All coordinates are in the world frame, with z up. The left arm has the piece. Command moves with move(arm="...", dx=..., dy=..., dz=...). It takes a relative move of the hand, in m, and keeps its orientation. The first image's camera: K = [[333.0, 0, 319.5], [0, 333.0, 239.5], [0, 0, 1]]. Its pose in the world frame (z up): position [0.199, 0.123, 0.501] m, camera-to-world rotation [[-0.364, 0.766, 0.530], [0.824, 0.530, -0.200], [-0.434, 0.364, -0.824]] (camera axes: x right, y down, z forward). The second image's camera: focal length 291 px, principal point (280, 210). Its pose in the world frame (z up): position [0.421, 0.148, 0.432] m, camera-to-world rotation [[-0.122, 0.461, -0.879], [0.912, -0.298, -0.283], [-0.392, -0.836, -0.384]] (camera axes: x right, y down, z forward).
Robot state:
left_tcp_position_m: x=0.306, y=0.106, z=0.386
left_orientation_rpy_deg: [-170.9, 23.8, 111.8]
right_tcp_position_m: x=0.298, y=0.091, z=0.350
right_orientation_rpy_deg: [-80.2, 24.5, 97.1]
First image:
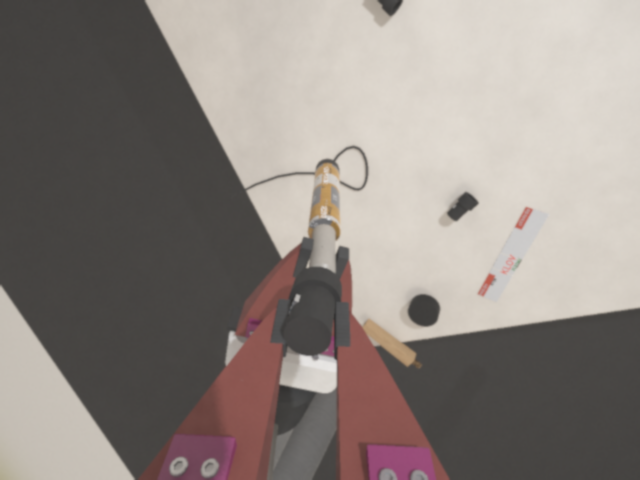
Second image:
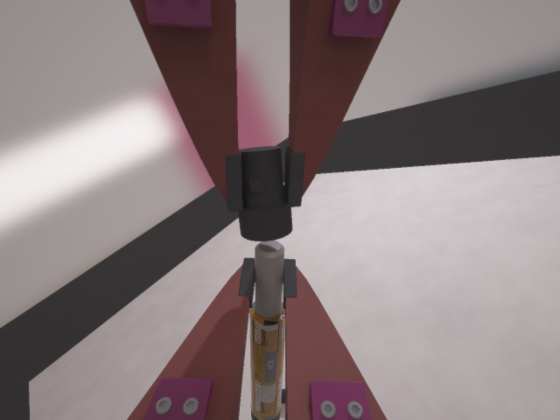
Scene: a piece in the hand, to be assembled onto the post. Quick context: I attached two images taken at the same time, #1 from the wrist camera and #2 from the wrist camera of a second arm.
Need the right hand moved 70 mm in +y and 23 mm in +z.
move(arm="right", dx=0.000, dy=0.070, dz=0.023)
